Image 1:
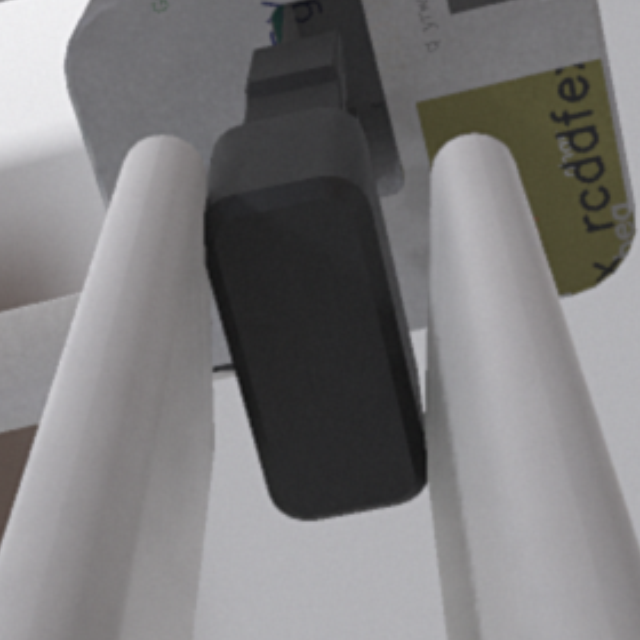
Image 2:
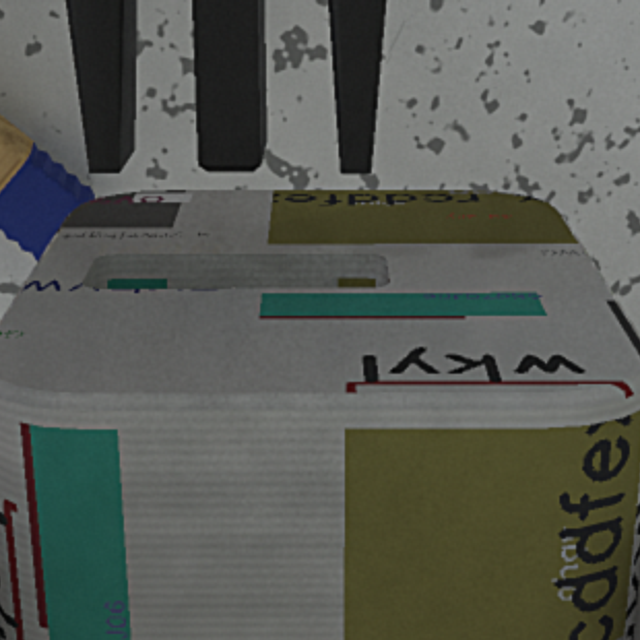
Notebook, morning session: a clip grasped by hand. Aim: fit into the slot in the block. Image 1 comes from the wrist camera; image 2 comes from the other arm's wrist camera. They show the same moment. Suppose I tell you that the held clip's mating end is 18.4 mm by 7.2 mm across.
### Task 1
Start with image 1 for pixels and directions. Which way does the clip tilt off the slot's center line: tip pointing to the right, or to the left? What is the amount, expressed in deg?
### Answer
0°
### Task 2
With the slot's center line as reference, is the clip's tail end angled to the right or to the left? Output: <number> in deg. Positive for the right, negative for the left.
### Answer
0
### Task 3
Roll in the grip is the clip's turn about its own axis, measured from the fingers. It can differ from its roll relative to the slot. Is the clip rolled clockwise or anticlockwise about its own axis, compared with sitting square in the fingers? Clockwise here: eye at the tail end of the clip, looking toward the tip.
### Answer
Anticlockwise
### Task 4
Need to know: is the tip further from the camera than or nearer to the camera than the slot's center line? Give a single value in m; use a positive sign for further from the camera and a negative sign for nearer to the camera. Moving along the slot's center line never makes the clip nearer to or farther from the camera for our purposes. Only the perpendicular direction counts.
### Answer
+0.0004
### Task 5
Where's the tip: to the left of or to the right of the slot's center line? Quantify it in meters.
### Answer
Left, 0.0019 m
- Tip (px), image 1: (317, 134)
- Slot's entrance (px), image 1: (339, 101)
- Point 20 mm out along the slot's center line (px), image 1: (342, 183)
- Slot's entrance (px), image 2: (238, 270)
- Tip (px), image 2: (234, 161)
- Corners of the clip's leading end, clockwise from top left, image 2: (106, 148), (370, 149), (371, 174), (88, 173)
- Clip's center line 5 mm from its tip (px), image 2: (231, 76)
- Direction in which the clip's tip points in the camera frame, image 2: [0.00, 0.91, 0.42]
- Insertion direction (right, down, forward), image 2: [0.00, 0.91, 0.42]
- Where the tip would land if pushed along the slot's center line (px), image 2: (237, 279)
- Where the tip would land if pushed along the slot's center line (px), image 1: (317, 107)
